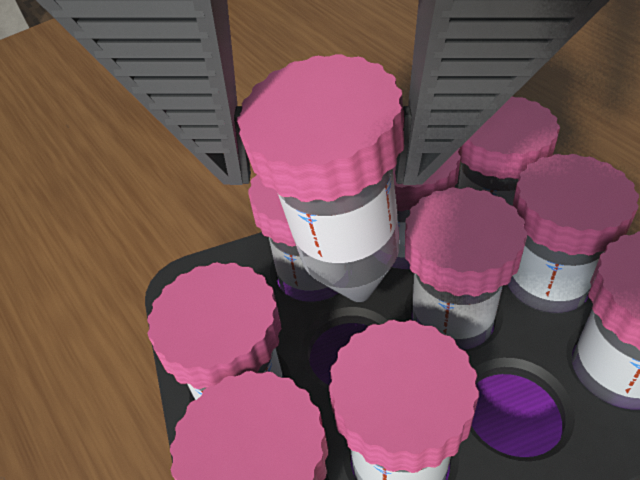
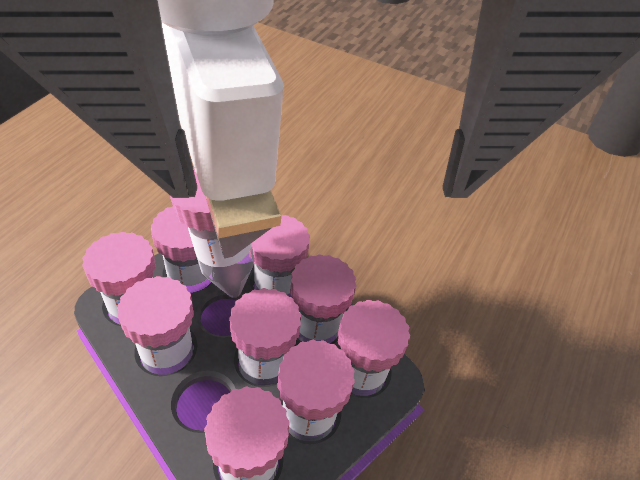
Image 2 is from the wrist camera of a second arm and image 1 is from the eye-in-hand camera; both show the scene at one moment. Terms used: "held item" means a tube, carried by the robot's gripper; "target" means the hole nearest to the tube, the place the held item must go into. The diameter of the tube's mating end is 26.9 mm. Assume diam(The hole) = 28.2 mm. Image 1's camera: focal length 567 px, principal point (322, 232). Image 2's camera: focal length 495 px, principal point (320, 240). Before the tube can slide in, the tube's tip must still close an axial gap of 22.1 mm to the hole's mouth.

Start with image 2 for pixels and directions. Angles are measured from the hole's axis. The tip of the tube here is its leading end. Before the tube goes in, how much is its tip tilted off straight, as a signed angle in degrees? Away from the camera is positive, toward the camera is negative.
-4°

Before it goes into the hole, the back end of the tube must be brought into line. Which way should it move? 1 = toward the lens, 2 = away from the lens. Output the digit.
1

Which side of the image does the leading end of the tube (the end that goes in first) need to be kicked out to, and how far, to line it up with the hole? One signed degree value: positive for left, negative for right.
7°

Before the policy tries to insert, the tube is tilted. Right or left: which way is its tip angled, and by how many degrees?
Right, 7 degrees

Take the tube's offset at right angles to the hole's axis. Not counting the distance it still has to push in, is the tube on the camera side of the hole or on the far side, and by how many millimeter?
On the camera side, 2.8 mm.

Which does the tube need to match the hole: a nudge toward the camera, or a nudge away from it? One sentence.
It needs a nudge away from the camera.
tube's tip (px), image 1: (359, 292)
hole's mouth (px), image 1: (350, 347)
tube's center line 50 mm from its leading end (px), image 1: (334, 180)
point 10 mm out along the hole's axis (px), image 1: (349, 330)
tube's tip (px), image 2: (234, 292)
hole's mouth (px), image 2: (225, 312)
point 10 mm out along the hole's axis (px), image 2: (224, 302)
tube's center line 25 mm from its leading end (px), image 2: (227, 261)
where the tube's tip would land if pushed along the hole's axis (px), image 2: (235, 315)
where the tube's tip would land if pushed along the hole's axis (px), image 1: (362, 333)

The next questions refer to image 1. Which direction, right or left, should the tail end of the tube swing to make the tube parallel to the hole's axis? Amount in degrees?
right, 5°

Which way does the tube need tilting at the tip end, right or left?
Left
